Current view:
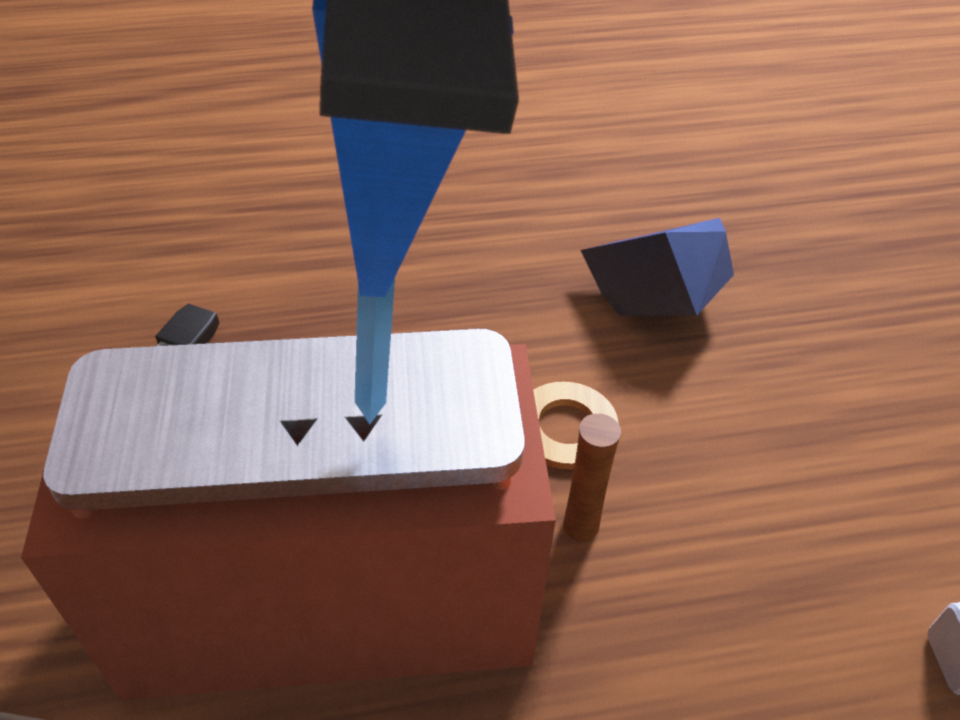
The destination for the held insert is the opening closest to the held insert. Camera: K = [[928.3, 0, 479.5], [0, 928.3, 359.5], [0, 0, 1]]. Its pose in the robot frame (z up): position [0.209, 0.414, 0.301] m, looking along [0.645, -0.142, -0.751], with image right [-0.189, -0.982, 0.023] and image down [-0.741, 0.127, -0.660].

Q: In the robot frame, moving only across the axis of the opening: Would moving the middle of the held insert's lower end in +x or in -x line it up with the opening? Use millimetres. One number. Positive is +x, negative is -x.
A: 3

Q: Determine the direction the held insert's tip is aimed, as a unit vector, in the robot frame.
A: [0.00, 0.10, -1.00]

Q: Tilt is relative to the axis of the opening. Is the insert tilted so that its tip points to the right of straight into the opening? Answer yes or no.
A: no

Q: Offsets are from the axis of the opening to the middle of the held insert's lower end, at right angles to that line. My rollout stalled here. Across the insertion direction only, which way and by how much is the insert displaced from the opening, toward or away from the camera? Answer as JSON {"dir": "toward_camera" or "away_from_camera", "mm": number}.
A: {"dir": "toward_camera", "mm": 3}

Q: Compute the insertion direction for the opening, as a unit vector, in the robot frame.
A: [0.00, 0.00, -1.00]

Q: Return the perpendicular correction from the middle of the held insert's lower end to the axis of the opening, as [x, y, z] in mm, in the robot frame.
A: [3.3, 2.0, 0.0]

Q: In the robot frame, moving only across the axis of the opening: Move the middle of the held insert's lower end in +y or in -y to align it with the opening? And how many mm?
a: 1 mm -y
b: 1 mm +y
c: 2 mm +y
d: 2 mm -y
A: c

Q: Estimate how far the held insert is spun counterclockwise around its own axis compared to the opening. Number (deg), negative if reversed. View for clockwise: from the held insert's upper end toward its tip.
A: -2

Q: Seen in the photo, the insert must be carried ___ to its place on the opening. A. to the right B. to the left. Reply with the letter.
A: B

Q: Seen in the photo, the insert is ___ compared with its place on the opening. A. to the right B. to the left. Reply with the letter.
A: A

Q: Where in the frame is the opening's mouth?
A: [363, 424]

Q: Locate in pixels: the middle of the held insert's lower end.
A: [370, 409]

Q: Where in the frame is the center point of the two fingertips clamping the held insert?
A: [373, 259]

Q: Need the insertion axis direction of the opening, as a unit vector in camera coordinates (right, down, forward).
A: [-0.02, 0.66, 0.75]

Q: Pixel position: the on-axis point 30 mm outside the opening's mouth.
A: [354, 347]

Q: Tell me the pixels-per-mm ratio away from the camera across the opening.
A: 3.0

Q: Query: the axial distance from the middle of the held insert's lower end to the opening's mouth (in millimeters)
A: 10 mm

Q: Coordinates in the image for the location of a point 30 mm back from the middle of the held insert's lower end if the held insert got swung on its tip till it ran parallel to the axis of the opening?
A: [361, 327]

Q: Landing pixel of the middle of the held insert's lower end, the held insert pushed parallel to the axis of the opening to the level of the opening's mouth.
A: [372, 433]
